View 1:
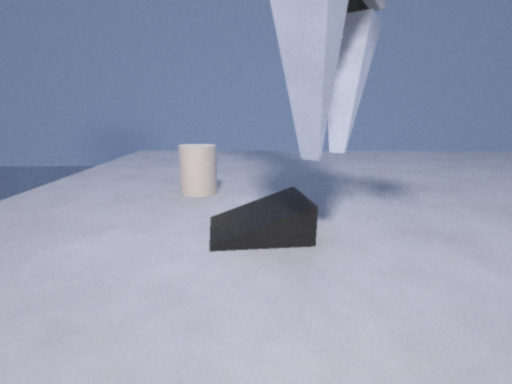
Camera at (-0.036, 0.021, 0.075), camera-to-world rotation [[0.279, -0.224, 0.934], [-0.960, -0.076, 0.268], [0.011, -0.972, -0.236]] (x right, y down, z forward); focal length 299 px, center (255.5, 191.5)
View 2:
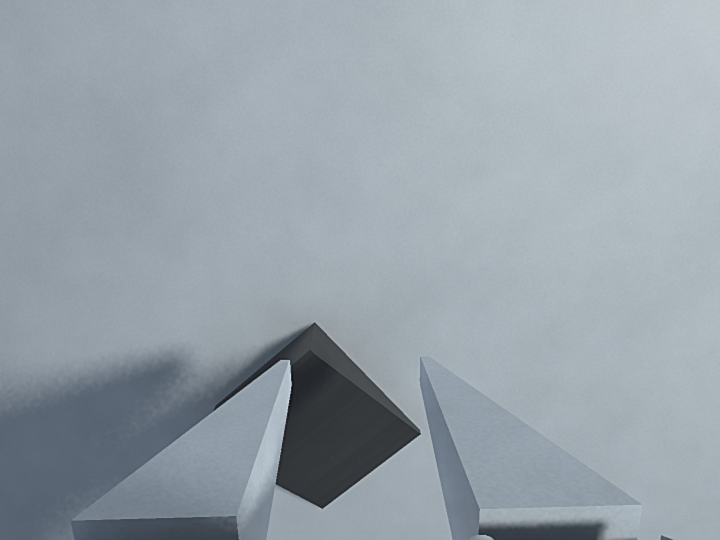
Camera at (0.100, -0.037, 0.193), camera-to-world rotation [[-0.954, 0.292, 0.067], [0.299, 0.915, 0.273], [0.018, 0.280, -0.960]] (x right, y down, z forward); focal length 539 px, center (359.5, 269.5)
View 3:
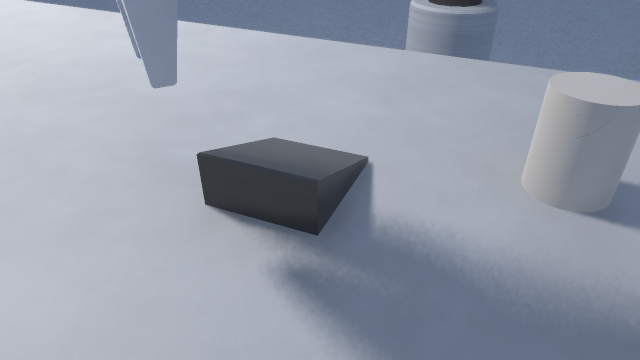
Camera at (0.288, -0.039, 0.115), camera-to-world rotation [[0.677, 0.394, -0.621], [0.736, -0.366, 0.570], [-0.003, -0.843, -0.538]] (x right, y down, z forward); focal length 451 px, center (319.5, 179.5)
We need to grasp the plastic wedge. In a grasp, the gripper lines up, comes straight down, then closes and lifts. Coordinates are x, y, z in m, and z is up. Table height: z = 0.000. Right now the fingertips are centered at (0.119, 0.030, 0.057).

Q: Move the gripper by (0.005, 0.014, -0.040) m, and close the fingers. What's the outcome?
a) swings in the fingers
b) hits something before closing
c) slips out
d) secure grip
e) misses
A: b

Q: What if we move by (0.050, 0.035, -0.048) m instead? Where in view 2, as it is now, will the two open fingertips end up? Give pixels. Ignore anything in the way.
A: (211, 428) and (304, 426)

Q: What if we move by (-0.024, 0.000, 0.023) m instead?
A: (376, 390) and (529, 386)

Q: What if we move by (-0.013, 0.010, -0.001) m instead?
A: (346, 386) and (473, 383)

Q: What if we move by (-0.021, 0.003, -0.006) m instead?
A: (364, 351) and (489, 348)
